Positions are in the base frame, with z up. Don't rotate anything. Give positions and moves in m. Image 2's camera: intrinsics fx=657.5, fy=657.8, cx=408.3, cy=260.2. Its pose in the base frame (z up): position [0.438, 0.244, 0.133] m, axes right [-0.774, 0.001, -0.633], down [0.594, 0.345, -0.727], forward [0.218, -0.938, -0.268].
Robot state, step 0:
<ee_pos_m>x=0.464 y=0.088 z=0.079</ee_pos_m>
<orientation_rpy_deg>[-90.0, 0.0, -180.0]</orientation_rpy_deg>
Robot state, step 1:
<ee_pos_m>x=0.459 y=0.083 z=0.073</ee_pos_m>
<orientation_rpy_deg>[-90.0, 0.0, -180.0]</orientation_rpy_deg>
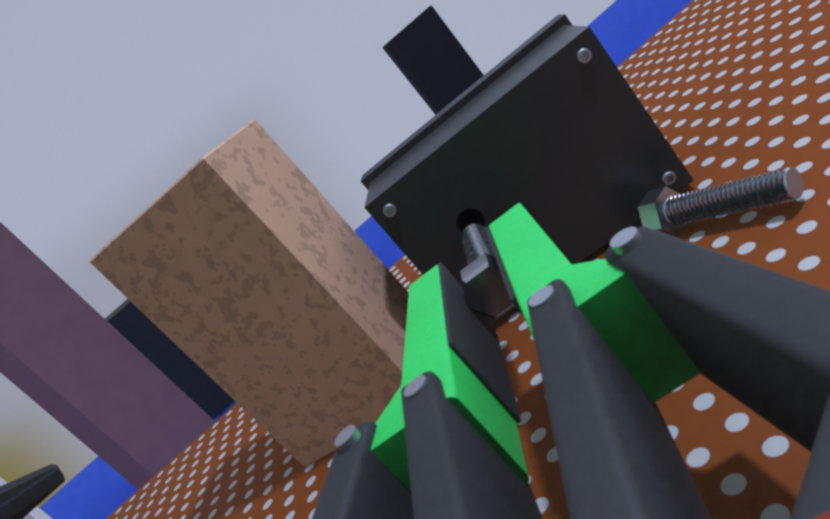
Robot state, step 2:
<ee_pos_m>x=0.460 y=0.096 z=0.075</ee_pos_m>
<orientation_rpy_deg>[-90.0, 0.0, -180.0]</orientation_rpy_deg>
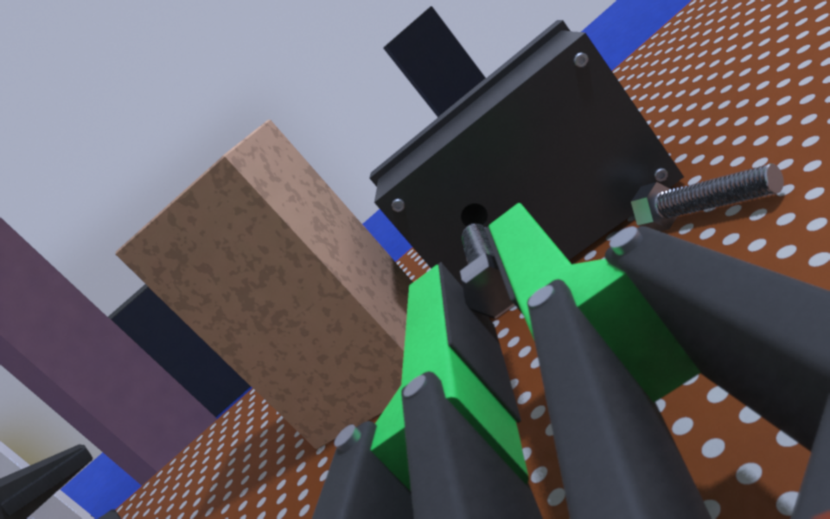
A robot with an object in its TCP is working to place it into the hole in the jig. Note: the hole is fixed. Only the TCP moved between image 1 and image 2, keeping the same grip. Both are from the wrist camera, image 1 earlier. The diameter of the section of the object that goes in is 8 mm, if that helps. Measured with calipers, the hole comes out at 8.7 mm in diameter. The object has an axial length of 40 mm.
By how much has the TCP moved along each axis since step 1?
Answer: x=0.001 y=0.013 z=0.002
